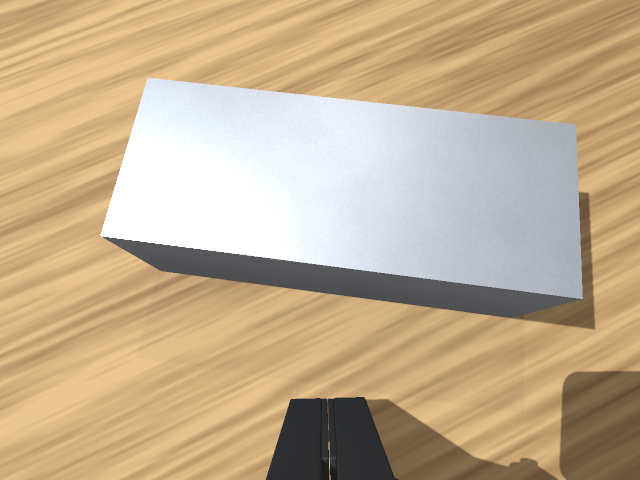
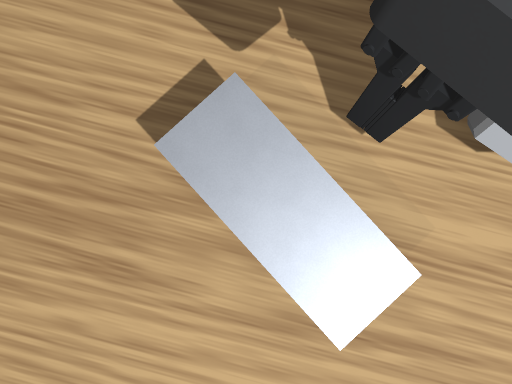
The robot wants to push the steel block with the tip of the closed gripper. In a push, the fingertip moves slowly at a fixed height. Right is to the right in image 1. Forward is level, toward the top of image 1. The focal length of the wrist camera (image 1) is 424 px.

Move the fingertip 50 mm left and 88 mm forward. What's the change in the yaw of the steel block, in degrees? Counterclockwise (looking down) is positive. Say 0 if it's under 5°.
-32

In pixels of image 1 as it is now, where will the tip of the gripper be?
[185, 148]

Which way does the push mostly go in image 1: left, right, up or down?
up

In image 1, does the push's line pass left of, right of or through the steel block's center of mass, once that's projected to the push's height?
Left of it

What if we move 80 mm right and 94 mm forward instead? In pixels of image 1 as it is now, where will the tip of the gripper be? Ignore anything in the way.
[550, 129]
